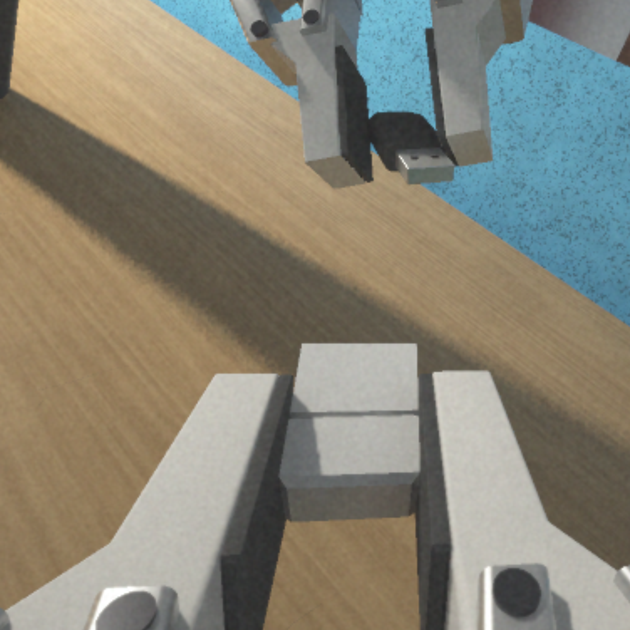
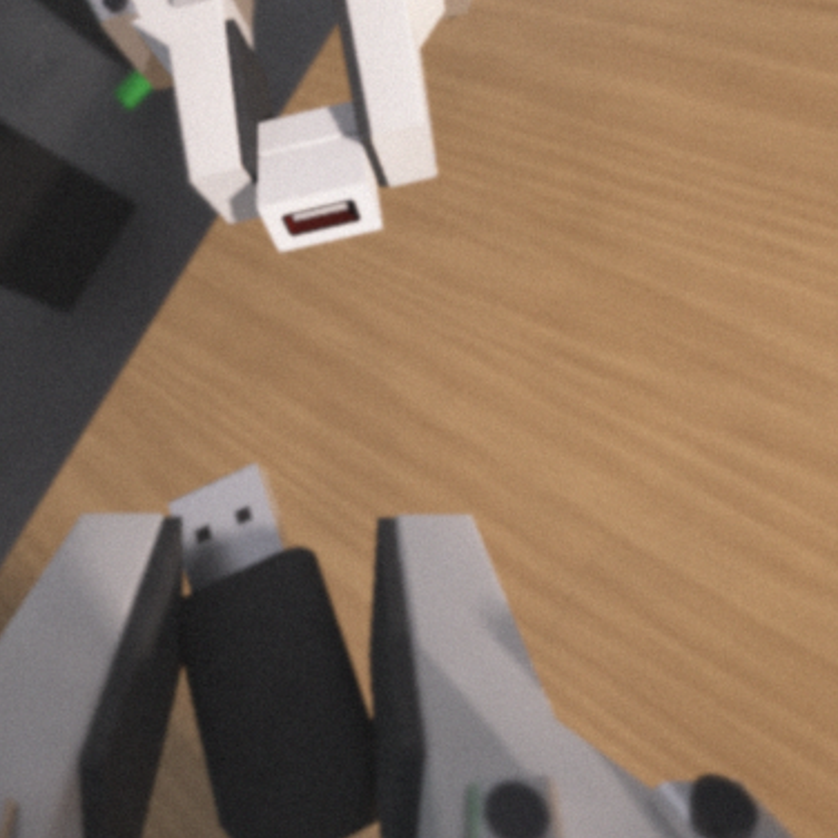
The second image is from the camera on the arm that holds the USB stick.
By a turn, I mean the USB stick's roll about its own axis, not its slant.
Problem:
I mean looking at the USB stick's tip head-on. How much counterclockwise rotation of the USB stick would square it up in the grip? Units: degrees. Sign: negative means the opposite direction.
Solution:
17

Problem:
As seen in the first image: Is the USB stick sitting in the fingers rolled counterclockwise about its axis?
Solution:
No

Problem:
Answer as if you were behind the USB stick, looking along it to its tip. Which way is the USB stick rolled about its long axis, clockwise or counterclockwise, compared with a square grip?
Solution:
Counterclockwise

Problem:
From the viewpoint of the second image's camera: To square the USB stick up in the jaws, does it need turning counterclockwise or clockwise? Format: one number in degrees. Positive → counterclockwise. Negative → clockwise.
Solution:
-17

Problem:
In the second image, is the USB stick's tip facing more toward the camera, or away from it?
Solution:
Away
